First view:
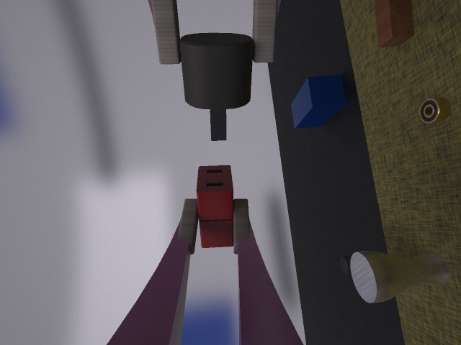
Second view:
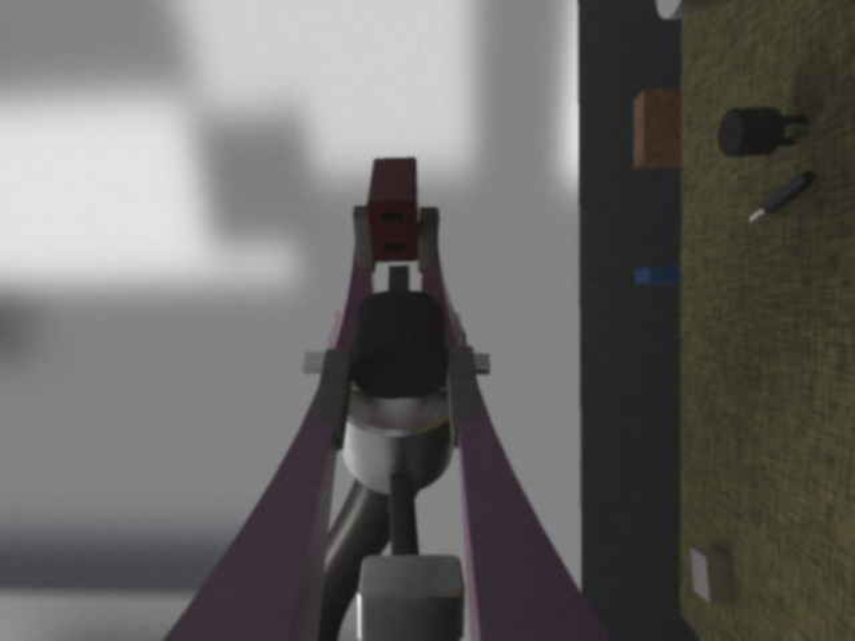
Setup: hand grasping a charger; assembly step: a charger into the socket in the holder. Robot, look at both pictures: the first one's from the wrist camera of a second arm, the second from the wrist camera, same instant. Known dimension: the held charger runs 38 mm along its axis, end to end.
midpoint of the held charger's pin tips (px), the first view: (218, 133)
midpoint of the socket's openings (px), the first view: (214, 177)
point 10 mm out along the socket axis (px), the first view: (213, 159)
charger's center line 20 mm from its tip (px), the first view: (217, 87)
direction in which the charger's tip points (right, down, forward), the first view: [-0.01, 0.81, 0.59]
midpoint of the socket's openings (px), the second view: (394, 232)
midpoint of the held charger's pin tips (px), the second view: (400, 281)
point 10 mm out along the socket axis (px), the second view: (393, 248)
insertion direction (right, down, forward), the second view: [-0.02, -0.66, 0.75]
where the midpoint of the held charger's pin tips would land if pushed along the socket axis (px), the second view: (401, 240)
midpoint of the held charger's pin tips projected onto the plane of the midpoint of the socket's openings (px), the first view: (220, 180)

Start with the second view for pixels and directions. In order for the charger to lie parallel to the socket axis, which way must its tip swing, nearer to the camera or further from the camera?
further

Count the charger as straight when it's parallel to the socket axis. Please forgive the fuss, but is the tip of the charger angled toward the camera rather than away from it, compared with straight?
Yes

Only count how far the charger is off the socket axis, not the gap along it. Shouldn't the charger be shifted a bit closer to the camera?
Yes

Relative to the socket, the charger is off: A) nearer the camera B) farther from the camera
B

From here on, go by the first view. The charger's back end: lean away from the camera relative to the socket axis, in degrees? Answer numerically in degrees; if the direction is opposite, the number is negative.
-6
